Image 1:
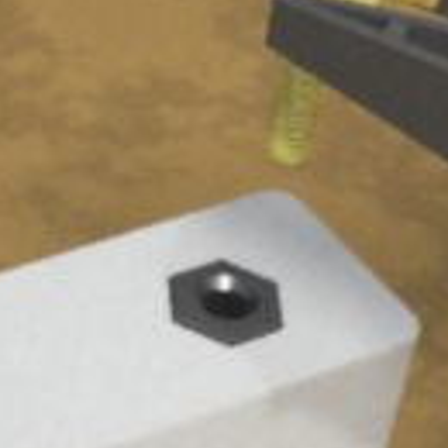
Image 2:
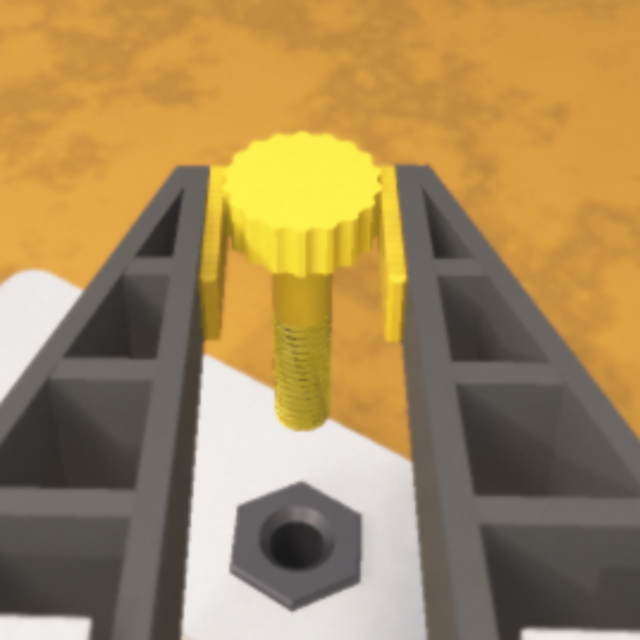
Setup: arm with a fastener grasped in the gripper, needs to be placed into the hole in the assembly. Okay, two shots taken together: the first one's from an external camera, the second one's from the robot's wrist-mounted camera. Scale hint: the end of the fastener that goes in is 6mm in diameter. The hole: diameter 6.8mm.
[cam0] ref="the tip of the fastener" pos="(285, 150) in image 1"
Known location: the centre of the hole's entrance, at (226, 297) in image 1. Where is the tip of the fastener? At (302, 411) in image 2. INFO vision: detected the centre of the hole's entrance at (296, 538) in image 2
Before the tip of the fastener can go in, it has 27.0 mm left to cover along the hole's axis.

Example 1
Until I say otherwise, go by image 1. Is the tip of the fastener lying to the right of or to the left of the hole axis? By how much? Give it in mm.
Right, 3.6 mm
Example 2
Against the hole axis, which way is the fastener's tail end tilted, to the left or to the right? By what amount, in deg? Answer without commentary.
0°
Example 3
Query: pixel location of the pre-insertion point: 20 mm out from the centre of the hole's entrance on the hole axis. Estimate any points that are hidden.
(250, 185)
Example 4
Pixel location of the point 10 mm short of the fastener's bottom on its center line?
(299, 90)
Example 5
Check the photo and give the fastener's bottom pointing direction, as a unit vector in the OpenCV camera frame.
[-0.09, 0.72, 0.69]
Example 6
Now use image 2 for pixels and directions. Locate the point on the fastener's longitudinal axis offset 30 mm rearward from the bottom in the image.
(302, 189)
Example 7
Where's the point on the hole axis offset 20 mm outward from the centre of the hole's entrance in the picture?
(295, 429)
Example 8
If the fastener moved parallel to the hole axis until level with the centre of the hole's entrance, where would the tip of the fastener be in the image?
(303, 563)
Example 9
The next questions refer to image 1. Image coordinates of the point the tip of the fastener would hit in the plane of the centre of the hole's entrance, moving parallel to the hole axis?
(251, 303)
